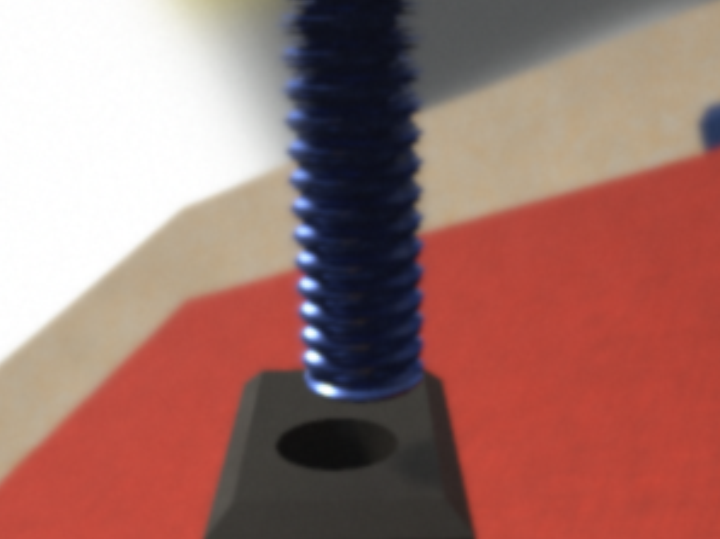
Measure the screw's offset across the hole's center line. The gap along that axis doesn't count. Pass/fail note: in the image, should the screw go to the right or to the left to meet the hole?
To the left

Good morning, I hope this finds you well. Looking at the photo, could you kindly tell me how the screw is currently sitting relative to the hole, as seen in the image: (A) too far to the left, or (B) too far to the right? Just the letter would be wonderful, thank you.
B

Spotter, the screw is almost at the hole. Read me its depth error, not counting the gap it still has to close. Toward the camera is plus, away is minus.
+3 mm

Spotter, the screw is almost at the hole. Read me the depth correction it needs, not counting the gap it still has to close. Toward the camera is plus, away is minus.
-3 mm

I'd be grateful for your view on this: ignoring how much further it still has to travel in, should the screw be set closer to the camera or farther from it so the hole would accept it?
farther
